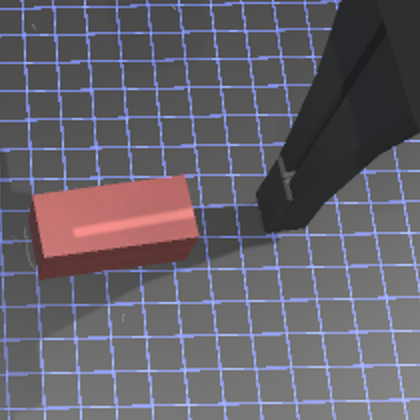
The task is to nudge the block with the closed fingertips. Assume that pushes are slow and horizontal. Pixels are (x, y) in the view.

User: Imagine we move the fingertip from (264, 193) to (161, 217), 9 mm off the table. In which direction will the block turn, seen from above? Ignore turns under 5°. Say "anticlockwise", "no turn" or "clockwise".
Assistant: no turn
